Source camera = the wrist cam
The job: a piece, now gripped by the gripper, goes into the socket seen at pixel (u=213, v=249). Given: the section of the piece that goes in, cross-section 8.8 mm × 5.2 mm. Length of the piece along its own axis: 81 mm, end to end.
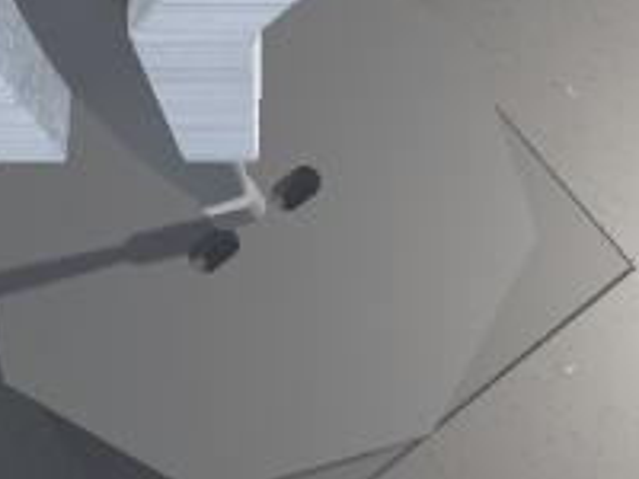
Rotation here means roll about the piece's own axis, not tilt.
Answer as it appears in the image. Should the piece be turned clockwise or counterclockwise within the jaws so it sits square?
Clockwise

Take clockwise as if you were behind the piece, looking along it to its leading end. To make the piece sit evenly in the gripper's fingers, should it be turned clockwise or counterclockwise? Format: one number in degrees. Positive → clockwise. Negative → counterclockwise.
13

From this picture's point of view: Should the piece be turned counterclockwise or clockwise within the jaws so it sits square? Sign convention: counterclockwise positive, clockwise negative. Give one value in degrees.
-13
